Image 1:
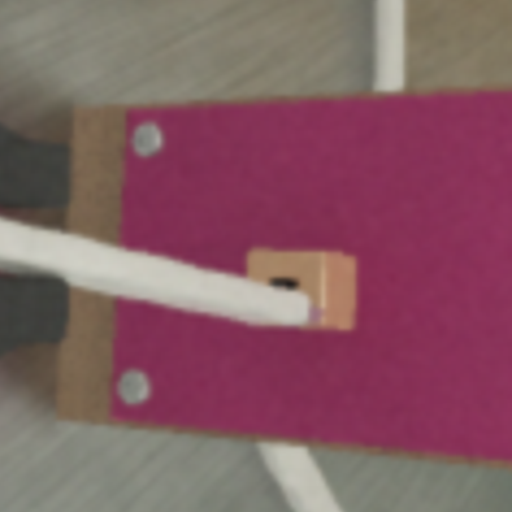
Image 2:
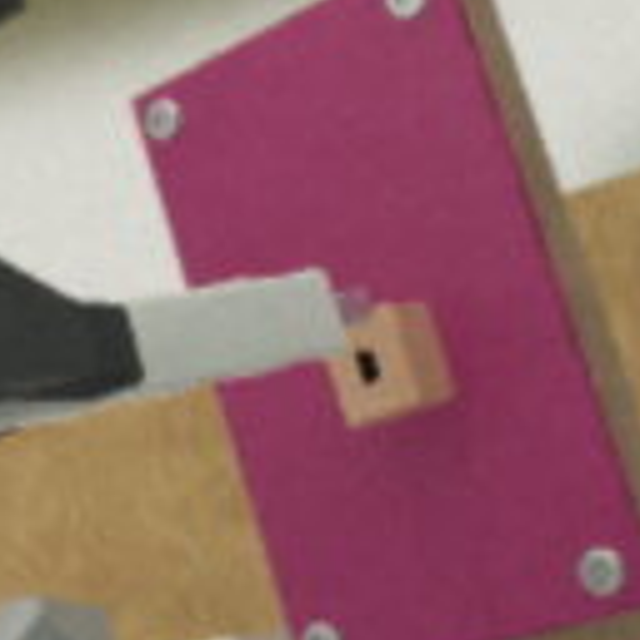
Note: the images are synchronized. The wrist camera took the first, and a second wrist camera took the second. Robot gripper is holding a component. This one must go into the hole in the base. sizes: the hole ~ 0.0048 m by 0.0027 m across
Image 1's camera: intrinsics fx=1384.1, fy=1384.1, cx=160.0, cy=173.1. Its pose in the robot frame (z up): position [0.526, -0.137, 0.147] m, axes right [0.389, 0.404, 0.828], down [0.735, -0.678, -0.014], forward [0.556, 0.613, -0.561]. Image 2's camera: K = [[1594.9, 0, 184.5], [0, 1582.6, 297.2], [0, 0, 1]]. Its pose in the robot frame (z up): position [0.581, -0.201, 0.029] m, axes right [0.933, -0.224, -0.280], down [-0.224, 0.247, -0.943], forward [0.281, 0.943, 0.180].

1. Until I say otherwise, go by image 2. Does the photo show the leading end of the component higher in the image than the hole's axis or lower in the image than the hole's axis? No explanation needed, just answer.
higher
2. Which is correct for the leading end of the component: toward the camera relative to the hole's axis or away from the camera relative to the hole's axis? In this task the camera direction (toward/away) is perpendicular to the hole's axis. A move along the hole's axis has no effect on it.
toward
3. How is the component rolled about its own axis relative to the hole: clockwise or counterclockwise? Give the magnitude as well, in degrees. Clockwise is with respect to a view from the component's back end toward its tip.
Can't tell exactly from this view: probably between 17° clockwise and 18° counterclockwise. A closer look or another angle would help.
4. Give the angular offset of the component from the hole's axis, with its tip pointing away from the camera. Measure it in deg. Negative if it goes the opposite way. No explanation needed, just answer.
-4
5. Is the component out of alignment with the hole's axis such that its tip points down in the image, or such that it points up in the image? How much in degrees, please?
up, 5°
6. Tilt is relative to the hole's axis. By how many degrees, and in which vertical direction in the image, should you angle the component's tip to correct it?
5° down
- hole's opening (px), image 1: (283, 288)
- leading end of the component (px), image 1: (310, 316)
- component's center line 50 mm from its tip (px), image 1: (75, 262)
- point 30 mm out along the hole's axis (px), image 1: (167, 276)
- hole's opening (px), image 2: (368, 366)
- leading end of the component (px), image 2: (362, 305)
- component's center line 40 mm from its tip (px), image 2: (155, 345)
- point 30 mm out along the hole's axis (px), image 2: (237, 378)
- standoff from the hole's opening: 4 mm
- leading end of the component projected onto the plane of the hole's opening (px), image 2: (378, 305)
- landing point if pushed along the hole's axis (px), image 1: (323, 316)
